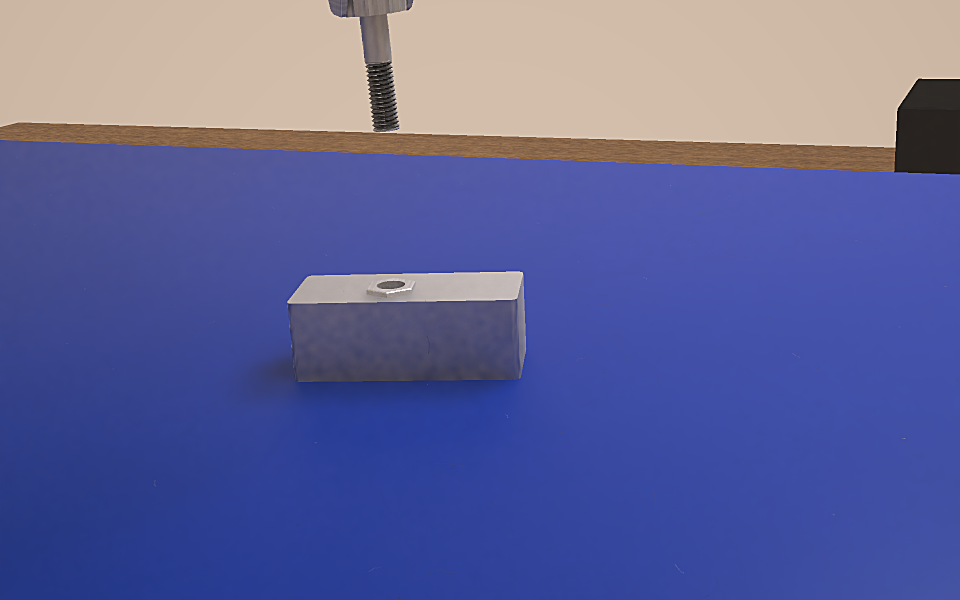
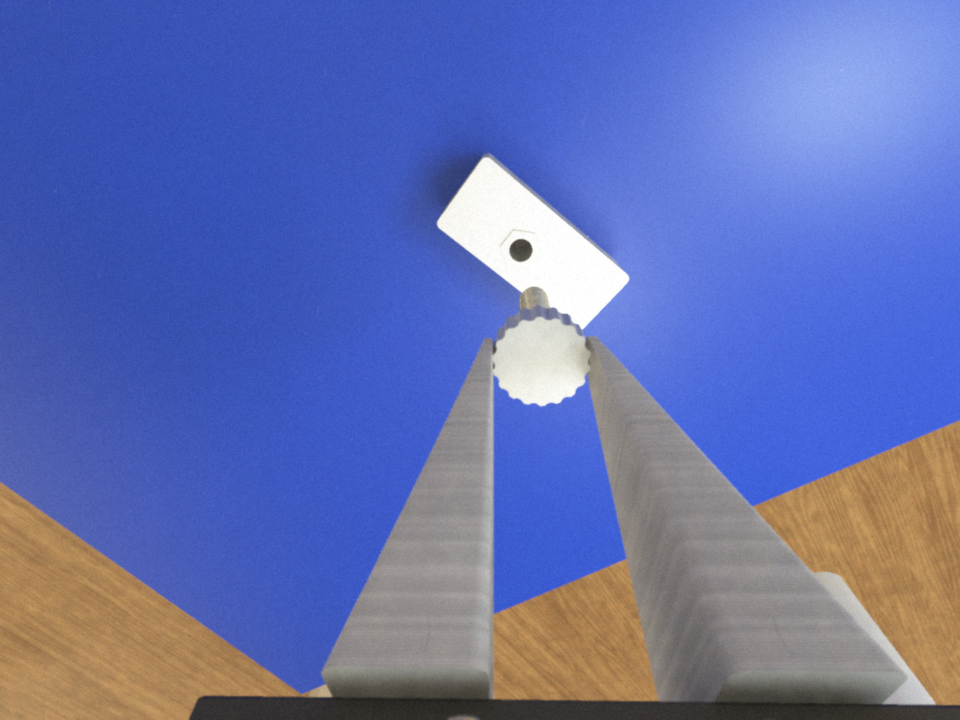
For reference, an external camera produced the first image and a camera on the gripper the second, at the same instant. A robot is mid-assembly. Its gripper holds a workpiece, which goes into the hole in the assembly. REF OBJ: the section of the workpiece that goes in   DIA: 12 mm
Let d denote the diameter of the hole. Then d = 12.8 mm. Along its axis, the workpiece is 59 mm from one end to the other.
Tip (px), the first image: [386, 129]
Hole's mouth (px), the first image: [390, 284]
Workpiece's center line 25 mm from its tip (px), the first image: [379, 71]
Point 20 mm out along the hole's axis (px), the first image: [387, 241]
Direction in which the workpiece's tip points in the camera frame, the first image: [0.09, 0.95, 0.30]
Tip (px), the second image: [533, 299]
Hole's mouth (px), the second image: [520, 250]
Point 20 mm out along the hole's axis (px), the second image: [522, 260]
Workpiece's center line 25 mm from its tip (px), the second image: [536, 321]
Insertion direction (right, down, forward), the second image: [0.03, -0.45, 0.89]
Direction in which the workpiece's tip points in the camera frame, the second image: [0.07, -0.43, 0.90]
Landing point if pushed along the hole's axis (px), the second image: [524, 255]
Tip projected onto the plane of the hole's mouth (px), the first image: [397, 285]

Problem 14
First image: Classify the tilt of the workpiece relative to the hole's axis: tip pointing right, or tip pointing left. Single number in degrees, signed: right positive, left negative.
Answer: 3

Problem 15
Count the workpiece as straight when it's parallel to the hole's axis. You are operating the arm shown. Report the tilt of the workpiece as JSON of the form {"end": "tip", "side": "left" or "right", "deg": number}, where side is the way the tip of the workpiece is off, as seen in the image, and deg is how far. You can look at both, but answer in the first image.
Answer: {"end": "tip", "side": "right", "deg": 3}

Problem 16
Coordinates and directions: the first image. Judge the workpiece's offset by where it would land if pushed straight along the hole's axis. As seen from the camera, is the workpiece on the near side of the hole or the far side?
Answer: near

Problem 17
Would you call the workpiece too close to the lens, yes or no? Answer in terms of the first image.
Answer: Yes
